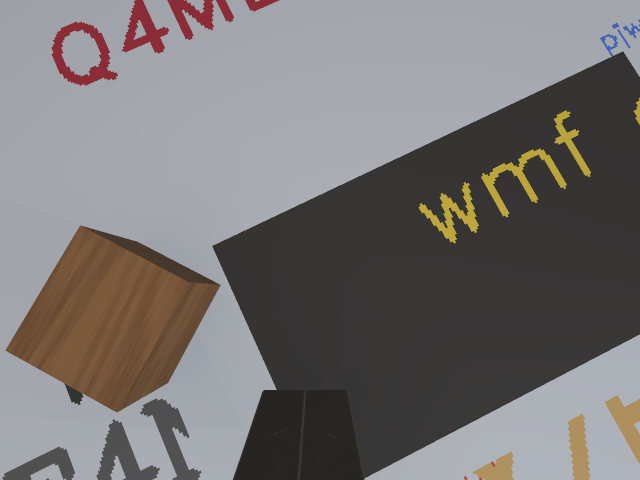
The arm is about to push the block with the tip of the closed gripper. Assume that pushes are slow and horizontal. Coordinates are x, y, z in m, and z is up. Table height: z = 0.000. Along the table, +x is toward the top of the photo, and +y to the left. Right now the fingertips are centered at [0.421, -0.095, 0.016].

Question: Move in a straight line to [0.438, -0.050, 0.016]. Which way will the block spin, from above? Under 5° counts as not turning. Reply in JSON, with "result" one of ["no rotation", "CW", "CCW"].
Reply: {"result": "CW"}

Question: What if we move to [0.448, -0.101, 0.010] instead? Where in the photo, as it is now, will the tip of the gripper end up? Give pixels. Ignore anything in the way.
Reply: [328, 315]

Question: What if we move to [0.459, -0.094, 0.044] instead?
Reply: [293, 266]
